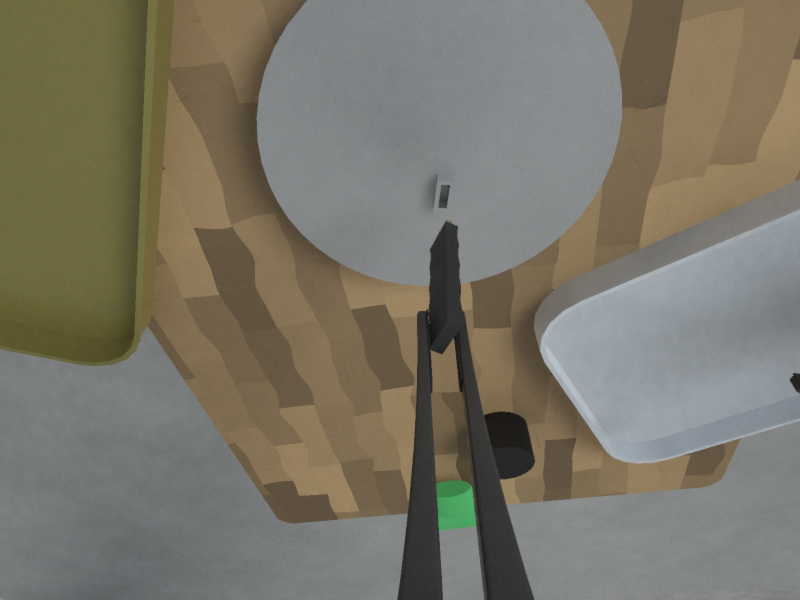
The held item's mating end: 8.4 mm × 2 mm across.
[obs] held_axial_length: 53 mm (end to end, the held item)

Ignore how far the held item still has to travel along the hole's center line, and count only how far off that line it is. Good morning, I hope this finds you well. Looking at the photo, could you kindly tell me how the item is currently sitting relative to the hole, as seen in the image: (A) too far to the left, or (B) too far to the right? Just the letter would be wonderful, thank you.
A
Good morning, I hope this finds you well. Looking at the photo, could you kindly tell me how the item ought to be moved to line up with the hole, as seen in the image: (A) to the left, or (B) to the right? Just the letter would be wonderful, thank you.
B
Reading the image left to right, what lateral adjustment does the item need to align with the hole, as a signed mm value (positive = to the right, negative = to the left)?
+1.6 mm
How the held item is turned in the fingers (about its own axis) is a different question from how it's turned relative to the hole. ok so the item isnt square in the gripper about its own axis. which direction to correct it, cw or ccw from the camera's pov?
ccw
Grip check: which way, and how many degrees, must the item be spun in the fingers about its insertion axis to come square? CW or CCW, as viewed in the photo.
CCW 26°
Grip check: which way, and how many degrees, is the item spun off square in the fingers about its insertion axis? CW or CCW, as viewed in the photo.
CW 26°
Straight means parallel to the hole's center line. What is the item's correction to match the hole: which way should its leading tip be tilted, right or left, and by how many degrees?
Left, 3 degrees
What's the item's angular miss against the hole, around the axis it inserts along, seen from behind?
20 degrees clockwise
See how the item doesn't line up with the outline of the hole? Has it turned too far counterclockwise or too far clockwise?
clockwise
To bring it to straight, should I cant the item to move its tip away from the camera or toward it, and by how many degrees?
Tip toward the camera, 5°
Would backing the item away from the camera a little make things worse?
No
